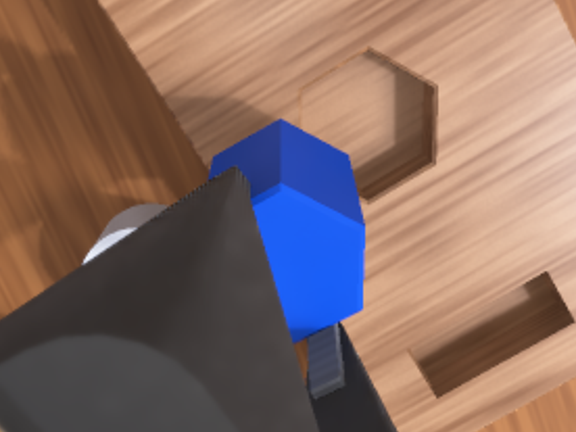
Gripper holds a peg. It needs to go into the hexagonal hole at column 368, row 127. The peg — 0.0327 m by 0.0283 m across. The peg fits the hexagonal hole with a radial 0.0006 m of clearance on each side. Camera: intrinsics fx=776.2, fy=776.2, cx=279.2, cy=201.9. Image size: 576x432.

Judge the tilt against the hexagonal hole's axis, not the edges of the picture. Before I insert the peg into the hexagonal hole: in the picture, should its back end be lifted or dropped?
Lifted
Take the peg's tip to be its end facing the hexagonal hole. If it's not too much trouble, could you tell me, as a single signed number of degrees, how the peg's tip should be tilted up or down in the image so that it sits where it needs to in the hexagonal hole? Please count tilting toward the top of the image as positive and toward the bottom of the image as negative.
-9°
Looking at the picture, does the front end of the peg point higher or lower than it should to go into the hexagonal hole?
higher
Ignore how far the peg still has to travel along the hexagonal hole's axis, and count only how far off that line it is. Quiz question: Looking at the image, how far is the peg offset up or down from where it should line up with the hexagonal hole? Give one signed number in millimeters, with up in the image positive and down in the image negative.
-11.6 mm
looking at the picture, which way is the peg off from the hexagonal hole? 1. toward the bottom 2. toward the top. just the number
1
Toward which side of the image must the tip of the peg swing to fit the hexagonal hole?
Left
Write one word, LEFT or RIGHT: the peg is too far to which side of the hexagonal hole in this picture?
LEFT
